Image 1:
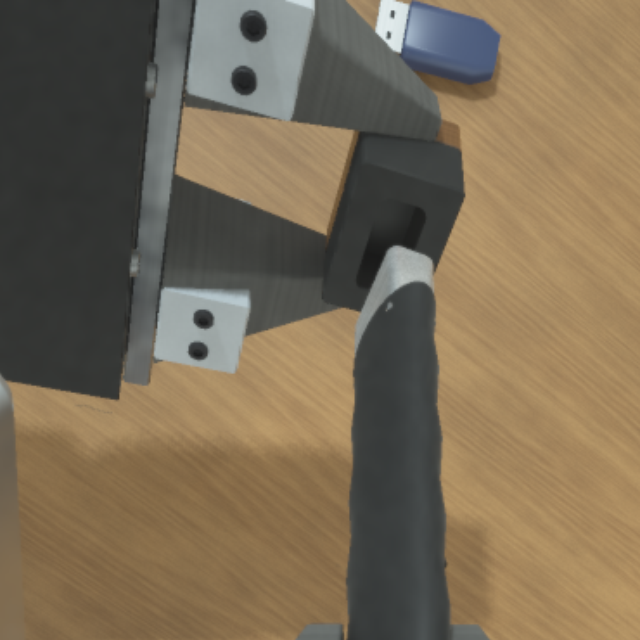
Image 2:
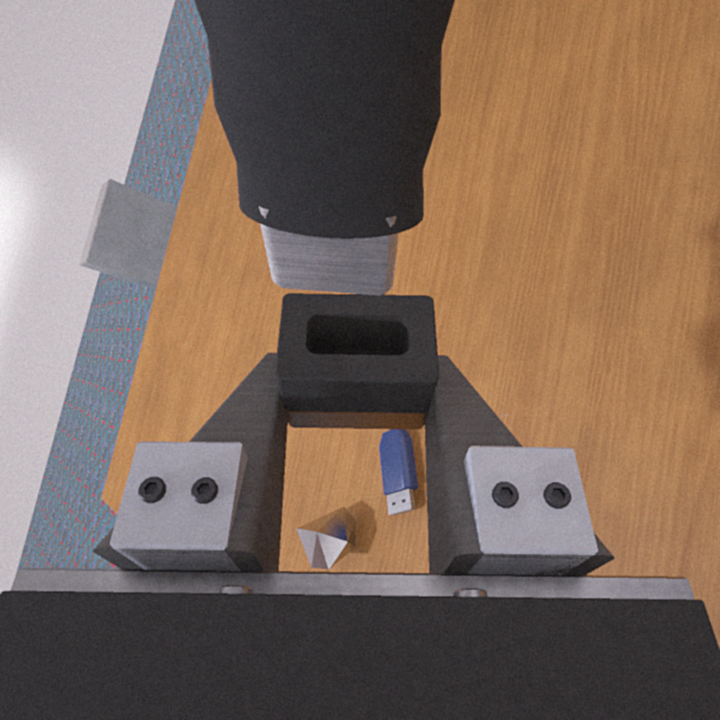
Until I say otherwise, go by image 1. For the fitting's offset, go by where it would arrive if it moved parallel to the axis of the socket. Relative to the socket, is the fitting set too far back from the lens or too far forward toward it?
Too far forward toward the lens, 3.9 mm.
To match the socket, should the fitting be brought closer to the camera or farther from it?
Farther
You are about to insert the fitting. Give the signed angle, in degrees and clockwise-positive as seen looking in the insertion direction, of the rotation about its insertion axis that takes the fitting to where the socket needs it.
-4°
